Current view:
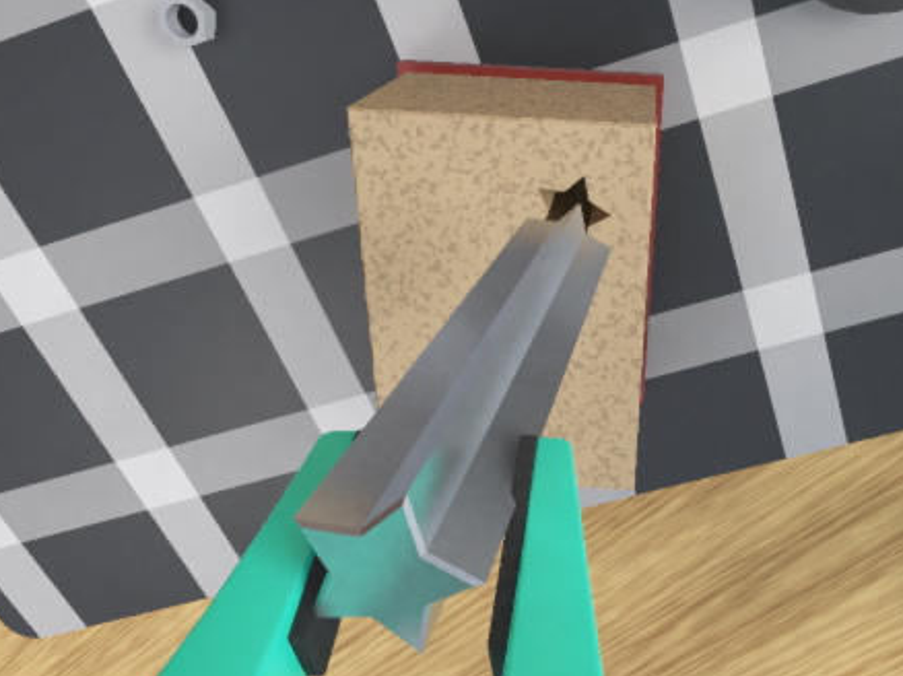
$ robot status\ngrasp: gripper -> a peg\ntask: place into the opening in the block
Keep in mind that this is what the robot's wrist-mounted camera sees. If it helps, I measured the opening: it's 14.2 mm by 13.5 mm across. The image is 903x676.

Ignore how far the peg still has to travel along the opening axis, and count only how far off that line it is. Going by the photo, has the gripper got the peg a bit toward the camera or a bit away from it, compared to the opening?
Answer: A bit toward the camera, 2.7 mm.
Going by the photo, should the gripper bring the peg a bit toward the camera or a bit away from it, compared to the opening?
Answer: A bit away from the camera, 2.7 mm.
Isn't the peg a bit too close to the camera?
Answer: Yes
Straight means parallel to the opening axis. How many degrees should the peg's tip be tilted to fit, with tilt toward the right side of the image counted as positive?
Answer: -4°
